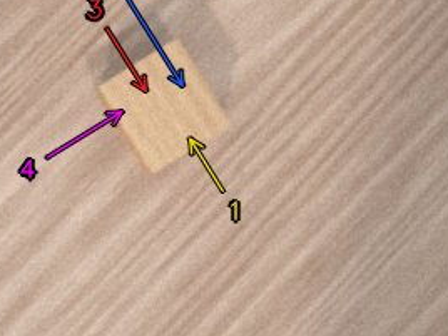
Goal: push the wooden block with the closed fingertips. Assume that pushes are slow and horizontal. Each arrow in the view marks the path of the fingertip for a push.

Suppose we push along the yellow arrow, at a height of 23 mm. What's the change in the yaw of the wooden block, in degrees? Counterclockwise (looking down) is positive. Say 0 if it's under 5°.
0
